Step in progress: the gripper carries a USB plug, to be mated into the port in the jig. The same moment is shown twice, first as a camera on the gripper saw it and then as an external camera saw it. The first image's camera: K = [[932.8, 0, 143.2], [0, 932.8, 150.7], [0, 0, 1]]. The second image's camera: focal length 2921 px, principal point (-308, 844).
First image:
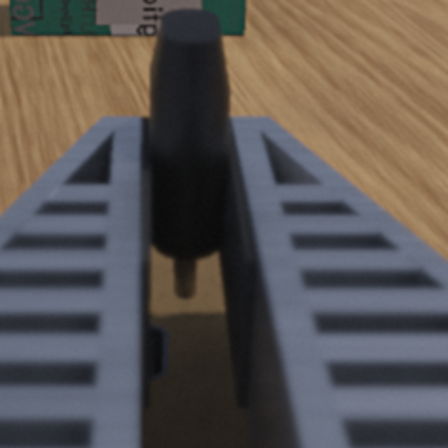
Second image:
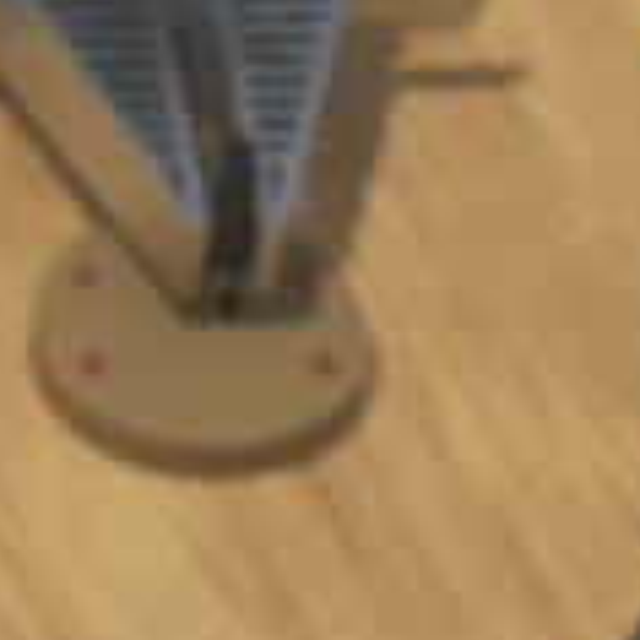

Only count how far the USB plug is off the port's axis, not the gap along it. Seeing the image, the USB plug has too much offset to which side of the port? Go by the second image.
The left
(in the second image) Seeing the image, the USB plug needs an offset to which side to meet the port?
The right
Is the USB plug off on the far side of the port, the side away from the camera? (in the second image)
No
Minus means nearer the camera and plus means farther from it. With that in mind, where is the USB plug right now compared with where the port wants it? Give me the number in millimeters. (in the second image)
-3.5 mm
